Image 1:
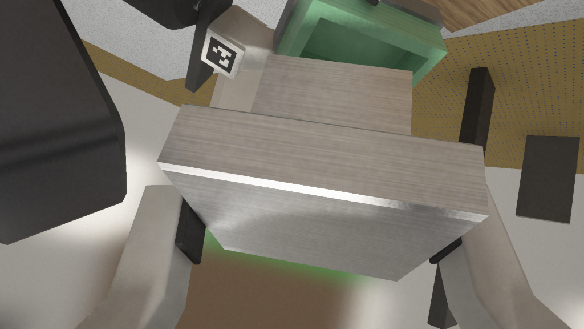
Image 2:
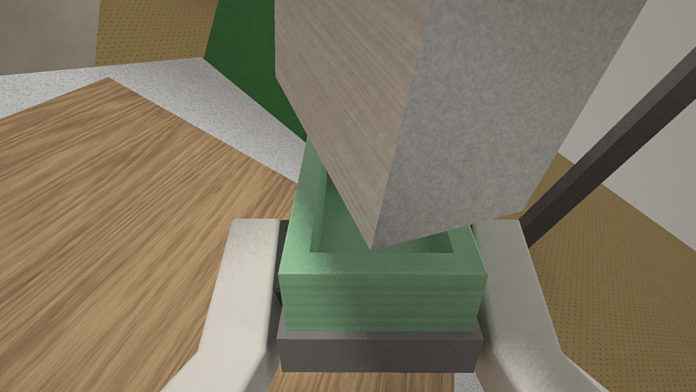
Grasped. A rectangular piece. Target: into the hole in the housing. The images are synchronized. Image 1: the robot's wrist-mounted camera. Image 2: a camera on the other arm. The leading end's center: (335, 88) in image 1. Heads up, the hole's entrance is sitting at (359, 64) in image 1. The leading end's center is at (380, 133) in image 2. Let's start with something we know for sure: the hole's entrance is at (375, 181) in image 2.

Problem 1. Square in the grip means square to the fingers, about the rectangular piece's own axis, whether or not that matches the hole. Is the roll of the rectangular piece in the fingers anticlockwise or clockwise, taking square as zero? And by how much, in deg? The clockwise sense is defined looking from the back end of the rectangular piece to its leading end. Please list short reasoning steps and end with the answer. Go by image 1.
Across its leading end, its midline runs from (271, 80) to (402, 97)
Square in the fingers, that would run from (271, 80) to (401, 98)
So it's rolled about 1° anticlockwise
Answer: 1° anticlockwise

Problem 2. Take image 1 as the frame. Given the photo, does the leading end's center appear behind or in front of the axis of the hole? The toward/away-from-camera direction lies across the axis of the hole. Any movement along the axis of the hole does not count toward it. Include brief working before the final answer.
Image 1: leading end at (335, 88), hole at (359, 64)
Image 2: leading end at (380, 133), hole at (375, 181)
Let g be the gap along the axis, d the offset away from image 1's camera, and s the offset to the right in image 1
s ≈ -8.6 mm
In image 1 it looks 5.8 mm out along the axis: 0.68 g + 0.73 d + 0.04 s = 5.8
In image 2 it looks 0.5 mm across the axis (right is positive): 0.78 d - 0.63 s = 0.5
Solving: g = 15.8 mm, d = -6.3 mm
Answer: in front

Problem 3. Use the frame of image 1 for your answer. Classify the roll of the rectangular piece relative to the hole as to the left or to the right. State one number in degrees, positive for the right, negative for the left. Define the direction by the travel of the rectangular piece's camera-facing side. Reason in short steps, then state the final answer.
Across its leading end, its midline runs from (271, 80) to (402, 97)
Matched to the hole, that would run from (274, 62) to (390, 113)
So it's rolled about 23° to the left
Answer: -23

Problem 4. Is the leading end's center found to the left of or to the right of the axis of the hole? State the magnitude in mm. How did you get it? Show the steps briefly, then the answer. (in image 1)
Leading end at (335, 88), hole at (359, 64)
Gap along the axis ≈ 15.8 mm
Pushed straight in, it lands at (332, 54)
Its miss has a component of 25.4 px to the left
Scale that way ≈ 2.94 px/mm
Offset = 25.4 / 2.94 = 8.6 mm
Answer: 8.6 mm left

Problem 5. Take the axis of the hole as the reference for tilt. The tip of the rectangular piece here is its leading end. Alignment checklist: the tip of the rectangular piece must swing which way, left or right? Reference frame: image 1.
left

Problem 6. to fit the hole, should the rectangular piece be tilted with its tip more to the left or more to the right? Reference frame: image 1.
left

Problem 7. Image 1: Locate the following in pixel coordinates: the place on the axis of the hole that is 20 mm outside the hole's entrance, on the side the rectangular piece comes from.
(365, 108)

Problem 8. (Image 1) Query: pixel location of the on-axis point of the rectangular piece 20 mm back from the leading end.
(326, 141)

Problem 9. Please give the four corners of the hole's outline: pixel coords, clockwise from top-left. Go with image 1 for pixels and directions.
(320, 17), (429, 58), (388, 101), (291, 70)

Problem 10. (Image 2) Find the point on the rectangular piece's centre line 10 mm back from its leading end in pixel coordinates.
(393, 75)

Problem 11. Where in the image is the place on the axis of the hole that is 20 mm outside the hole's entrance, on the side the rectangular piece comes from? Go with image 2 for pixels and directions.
(379, 84)

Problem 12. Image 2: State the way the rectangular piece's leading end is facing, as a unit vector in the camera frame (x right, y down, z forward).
[-0.12, 0.72, 0.69]

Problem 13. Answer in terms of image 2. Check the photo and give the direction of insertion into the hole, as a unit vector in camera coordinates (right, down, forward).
[0.00, 0.82, 0.57]

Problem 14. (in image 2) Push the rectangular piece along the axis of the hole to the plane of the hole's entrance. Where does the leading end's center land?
(377, 213)

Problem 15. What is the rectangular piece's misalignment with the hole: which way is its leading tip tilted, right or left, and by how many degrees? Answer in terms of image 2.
Left, 8 degrees
